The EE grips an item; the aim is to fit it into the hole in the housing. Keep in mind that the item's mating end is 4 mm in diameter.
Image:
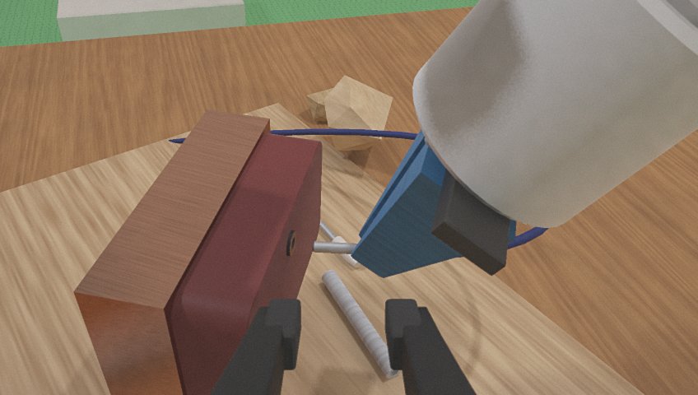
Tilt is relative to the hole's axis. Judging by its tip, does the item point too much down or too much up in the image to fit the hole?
down

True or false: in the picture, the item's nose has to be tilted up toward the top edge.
True
